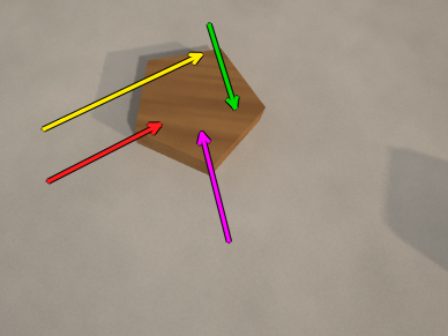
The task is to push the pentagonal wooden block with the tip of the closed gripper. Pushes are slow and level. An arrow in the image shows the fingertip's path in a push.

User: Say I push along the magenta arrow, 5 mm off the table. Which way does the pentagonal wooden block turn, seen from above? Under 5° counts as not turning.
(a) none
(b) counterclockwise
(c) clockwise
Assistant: a
